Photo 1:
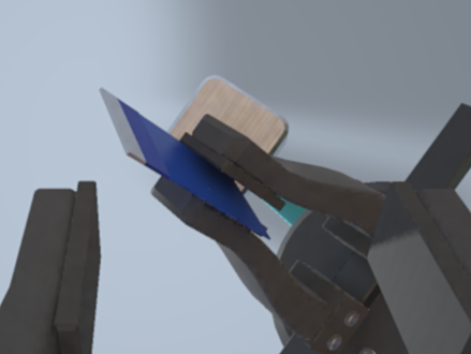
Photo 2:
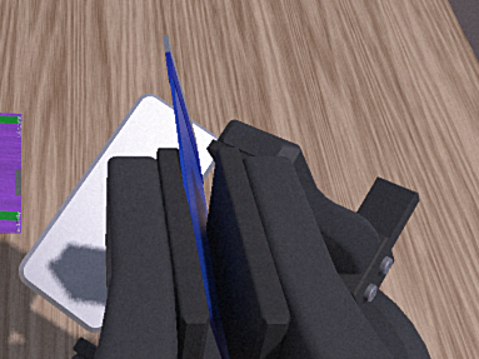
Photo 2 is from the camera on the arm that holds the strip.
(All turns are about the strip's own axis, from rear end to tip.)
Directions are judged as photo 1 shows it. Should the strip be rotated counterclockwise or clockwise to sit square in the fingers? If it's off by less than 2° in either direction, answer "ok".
Counterclockwise

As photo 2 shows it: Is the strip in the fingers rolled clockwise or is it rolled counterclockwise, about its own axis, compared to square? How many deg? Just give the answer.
17° counterclockwise
